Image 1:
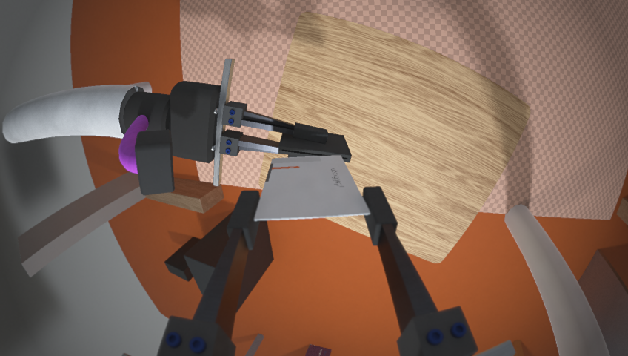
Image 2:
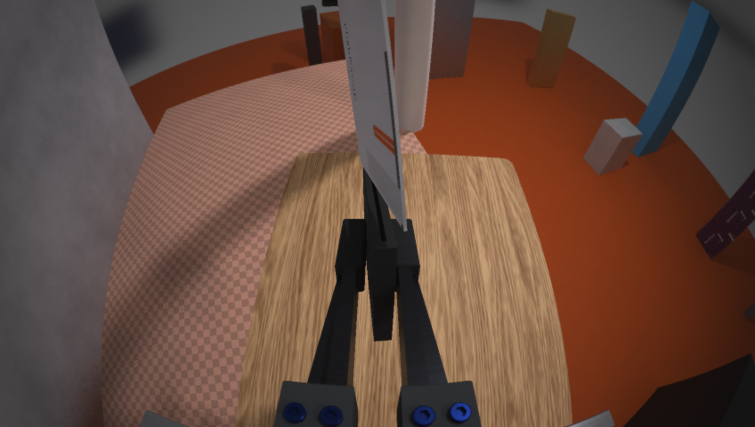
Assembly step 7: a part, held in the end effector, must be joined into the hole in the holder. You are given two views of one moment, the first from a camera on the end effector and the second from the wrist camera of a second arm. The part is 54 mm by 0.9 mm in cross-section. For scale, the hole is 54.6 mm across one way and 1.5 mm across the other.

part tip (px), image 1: (306, 157)
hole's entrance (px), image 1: (315, 154)
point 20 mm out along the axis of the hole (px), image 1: (315, 165)
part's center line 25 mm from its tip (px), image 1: (307, 168)
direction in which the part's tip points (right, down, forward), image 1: [-0.06, -0.40, 0.91]
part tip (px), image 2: (378, 189)
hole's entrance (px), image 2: (376, 196)
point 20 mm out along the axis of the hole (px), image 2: (376, 145)
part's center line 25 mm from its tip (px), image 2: (369, 117)
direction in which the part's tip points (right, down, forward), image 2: [0.11, 0.84, 0.52]
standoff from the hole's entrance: 0.66 cm
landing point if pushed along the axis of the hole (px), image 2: (378, 206)
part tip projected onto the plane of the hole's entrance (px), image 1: (306, 153)
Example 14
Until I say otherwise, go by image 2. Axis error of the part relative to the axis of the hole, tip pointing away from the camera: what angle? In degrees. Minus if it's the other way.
0
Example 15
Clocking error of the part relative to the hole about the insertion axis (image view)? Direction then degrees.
CCW 10 deg
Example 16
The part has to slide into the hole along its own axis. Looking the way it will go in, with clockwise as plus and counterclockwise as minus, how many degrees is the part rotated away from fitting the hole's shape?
-10°
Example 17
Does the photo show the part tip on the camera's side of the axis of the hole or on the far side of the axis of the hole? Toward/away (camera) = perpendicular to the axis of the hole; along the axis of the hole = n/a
camera's side
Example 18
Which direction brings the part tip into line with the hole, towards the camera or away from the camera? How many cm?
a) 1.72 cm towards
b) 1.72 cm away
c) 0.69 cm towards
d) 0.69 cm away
d
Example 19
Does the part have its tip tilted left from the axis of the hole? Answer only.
no
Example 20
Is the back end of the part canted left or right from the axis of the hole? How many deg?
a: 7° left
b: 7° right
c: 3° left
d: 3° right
a
